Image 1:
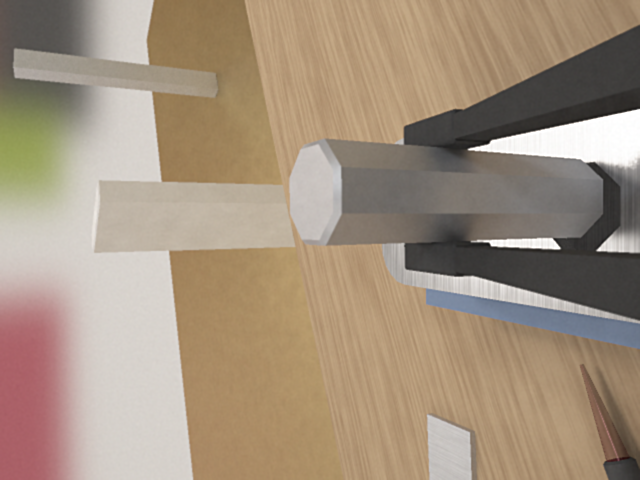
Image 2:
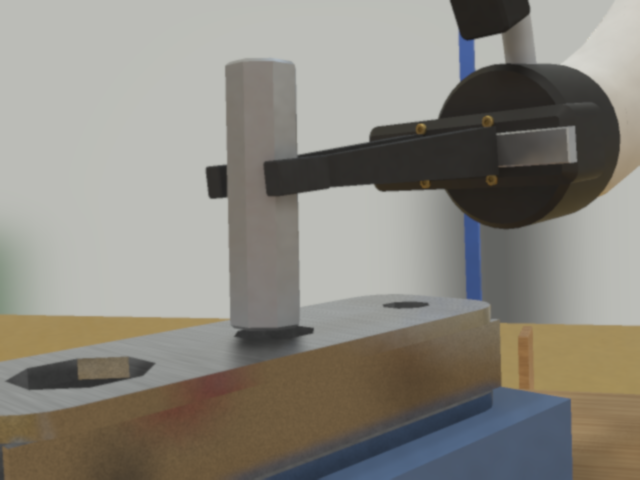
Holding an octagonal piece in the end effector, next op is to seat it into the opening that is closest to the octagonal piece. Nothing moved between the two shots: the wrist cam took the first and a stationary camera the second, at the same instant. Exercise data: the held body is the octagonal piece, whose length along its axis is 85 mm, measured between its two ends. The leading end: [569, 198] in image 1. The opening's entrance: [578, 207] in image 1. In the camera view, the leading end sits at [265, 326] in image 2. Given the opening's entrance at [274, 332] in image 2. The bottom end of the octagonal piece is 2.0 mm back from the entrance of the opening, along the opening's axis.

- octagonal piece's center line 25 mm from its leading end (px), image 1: [508, 197]
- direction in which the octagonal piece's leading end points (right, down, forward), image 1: [0.88, -0.02, 0.48]
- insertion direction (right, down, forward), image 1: [0.89, -0.02, 0.45]
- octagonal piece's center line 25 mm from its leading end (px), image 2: [264, 249]
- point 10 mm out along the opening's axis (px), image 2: [273, 301]
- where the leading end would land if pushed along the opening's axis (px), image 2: [266, 332]
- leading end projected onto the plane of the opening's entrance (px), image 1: [573, 198]
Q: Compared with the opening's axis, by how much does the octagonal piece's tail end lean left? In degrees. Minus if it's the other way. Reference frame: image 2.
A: -2
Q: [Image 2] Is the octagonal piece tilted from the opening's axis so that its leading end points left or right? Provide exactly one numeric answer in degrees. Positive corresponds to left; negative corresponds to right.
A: 2
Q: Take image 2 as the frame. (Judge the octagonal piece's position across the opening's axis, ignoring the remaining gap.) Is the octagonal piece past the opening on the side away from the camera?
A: Yes
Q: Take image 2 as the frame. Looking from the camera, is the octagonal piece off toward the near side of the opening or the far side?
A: Far side
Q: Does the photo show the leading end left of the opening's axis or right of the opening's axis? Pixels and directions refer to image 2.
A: left
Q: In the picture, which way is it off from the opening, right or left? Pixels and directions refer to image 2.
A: left
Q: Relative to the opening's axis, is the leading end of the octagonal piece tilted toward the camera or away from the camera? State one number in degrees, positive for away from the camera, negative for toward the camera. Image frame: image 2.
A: -1
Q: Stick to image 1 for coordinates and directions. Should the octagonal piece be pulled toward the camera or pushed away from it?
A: pulled
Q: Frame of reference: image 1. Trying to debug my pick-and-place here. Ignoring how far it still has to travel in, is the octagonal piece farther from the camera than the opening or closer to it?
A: Farther
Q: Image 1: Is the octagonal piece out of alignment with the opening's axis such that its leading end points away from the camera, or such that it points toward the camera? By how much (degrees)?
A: 2° away
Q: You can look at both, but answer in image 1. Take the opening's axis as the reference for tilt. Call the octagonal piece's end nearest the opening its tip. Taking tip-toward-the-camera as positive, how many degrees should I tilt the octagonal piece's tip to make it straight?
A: 2 degrees
